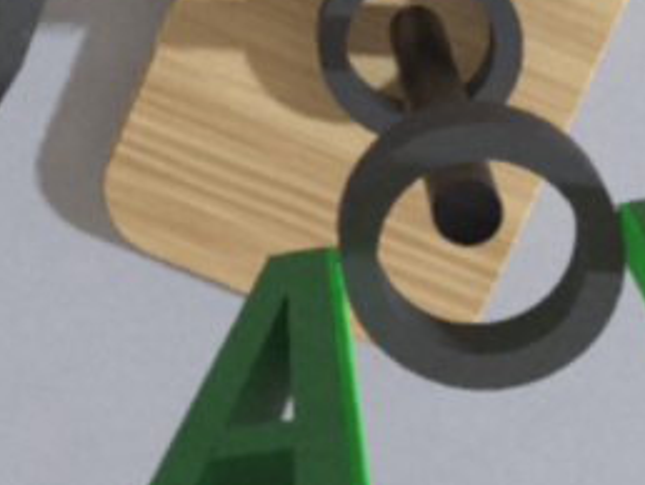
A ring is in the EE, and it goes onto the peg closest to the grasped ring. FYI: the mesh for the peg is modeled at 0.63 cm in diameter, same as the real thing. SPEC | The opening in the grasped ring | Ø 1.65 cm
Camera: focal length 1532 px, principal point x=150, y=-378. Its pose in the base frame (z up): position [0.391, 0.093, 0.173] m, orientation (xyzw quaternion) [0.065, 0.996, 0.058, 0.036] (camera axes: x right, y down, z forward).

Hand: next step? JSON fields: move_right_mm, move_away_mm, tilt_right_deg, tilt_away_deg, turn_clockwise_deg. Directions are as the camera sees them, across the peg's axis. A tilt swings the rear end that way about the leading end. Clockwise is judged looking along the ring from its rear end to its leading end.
{"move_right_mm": -0.1, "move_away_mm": 2.0, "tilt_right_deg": 0, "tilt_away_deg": 0, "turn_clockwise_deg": 0}
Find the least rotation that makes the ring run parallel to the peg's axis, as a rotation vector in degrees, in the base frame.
[0, 0, 0]
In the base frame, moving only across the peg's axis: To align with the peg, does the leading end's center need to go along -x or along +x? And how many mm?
0.2 mm -x
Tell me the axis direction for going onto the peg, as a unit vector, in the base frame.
[0.00, 0.00, -1.00]
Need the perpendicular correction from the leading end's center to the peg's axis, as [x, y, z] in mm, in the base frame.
[-0.2, 2.0, 0.0]
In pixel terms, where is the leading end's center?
x=473, y=229
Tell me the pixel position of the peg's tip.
x=467, y=213
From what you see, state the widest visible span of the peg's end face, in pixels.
73
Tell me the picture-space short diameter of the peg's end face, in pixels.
68
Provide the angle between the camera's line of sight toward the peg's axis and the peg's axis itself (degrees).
29
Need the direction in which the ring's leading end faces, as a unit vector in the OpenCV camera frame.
[0.06, -0.12, 0.99]
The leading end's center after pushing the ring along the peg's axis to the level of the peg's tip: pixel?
x=462, y=191
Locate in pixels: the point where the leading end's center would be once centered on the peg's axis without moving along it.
x=478, y=252
